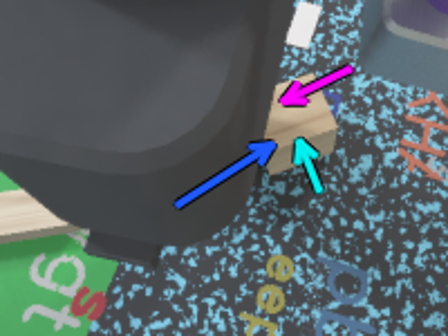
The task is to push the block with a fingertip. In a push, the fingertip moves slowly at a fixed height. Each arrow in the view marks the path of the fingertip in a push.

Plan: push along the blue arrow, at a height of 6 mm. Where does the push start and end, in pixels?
From (178, 204) to (271, 145)

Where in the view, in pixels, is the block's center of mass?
(291, 124)

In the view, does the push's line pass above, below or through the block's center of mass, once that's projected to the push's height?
Through it

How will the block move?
It slides along with almost no turn.
